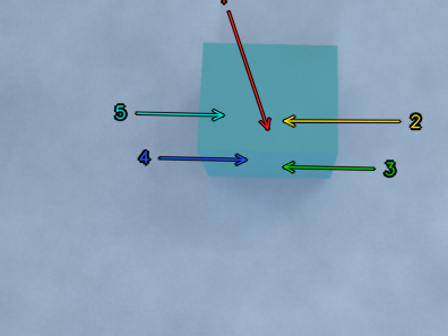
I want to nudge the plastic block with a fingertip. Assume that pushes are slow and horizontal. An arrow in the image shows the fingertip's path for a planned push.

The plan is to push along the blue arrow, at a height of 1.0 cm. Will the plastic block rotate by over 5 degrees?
Yes
